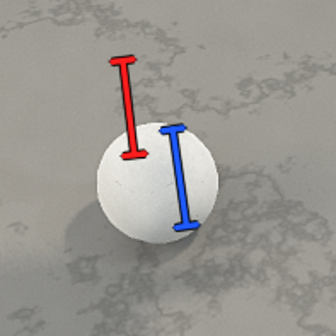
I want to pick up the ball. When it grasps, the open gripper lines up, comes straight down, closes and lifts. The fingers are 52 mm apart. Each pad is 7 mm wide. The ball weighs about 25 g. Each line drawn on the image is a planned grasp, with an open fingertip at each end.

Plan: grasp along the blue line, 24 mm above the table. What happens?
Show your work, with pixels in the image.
Open fingertips: (172, 129) and (186, 226)
Way in: clear.
The fingers overlap it by 19 mm from their tips.
Width at the pads: 40 mm
Once gripped, the pads press on it about 20° from head-on.
Weight: about 25 g
Center of mass: (158, 183), 8 mm horizontally from the middle of where it's gripped
The pads can hold that.
Answer: It's held firmly, and lifts cleanly.
